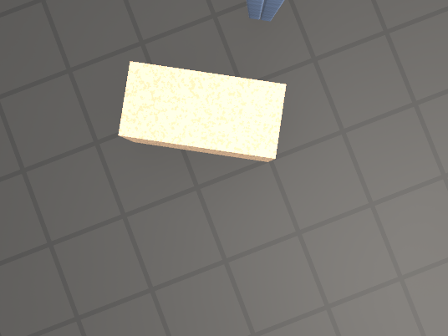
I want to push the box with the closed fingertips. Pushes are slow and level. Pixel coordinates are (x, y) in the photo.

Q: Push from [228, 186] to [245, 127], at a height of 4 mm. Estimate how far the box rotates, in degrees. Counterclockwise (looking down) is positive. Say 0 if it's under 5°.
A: 29
